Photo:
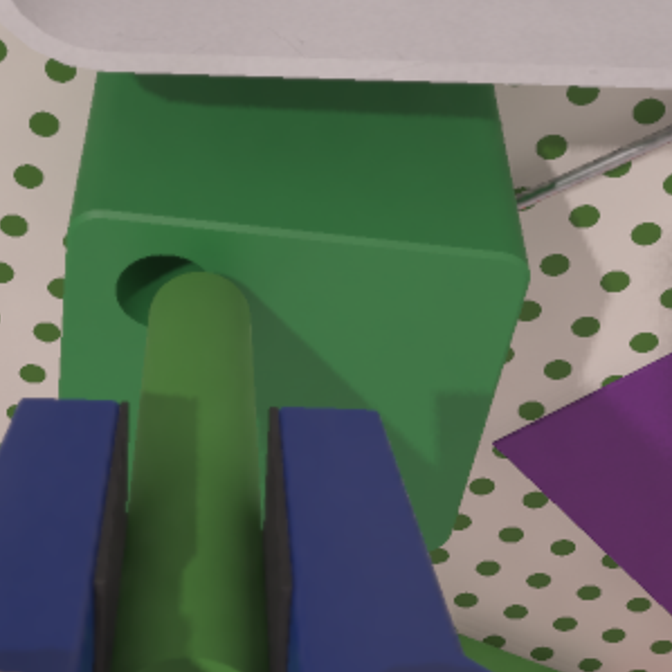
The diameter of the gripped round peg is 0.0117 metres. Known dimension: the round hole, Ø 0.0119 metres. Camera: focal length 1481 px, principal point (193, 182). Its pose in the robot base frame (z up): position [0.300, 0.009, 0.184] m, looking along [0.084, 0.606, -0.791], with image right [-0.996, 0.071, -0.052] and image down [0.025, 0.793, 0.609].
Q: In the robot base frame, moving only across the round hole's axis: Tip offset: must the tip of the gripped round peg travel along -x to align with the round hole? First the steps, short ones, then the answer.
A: Move right ≈ -4.2 mm, along [-0.99, 0.14, 0.00]
Move to the far side ≈ 0.5 mm, along [0.14, 0.99, 0.00]
x: -4.2 × -0.99 + 0.5 × 0.14 = 4.2 mm
Answer: no
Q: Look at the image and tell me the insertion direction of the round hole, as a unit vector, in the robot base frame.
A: [0.00, 0.00, -1.00]
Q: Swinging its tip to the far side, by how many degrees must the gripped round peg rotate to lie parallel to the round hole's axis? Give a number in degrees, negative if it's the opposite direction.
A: -20
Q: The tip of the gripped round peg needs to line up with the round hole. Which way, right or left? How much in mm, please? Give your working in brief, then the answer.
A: Tip at (199, 319), round hole at (165, 293)
Gap along the axis ≈ 4.5 mm
Pushed straight in, it lands at (201, 293)
Its miss has a component of 35.7 px right
Scale that way ≈ 8.51 px/mm
Offset = 35.7 / 8.51 = 4.2 mm
Answer: left, 4.2 mm
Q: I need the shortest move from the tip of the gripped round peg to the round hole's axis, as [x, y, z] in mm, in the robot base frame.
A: [4.2, -0.1, 0.0]
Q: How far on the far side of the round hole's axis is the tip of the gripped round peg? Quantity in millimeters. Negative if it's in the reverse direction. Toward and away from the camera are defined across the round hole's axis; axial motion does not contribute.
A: -0.5
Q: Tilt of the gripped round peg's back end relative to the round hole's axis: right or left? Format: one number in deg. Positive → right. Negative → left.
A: 1
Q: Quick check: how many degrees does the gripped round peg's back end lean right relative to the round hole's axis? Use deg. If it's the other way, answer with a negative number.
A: 1
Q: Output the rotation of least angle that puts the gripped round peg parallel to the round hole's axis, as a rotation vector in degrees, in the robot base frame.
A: [-19, 3, 0]
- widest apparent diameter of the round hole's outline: 101 px
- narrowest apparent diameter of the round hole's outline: 75 px
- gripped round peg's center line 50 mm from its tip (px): (193, 560)
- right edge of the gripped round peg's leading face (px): (250, 323)
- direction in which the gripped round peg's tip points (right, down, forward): [0.01, -0.31, 0.95]
